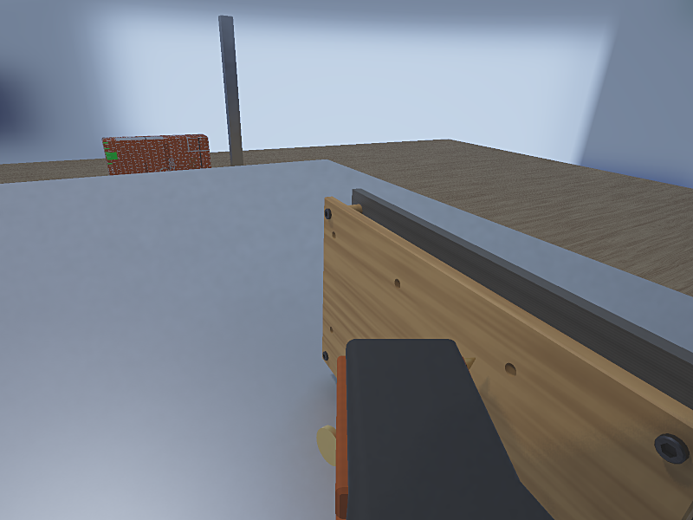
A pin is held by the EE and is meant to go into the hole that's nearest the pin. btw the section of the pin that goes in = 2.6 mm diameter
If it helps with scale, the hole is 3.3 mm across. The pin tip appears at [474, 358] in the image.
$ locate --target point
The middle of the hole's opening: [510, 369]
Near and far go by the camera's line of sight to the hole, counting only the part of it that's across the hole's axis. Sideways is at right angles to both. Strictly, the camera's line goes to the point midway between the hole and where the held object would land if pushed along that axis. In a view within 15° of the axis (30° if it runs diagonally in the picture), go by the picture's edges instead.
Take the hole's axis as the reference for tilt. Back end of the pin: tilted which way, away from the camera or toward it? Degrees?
Toward the camera, 14.1°

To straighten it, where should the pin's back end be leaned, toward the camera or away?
It should be leaned away from the camera.

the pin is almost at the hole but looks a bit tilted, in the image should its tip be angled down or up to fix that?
its tip should be angled down.

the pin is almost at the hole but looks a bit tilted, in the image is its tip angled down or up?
its tip is angled up.

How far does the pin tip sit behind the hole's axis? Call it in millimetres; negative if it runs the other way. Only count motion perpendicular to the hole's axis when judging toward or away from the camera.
-3

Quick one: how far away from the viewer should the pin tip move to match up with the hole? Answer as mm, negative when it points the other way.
3

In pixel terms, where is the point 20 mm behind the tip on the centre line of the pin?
[418, 392]

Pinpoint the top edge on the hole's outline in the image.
[507, 363]

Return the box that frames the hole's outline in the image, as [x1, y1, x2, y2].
[504, 362, 516, 377]

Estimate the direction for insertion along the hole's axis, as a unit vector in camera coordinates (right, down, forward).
[0.88, -0.17, 0.44]

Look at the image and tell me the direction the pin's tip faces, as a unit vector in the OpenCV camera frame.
[0.73, -0.17, 0.67]

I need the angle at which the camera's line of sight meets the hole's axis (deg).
47.6

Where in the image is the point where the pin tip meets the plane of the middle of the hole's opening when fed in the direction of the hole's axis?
[509, 345]
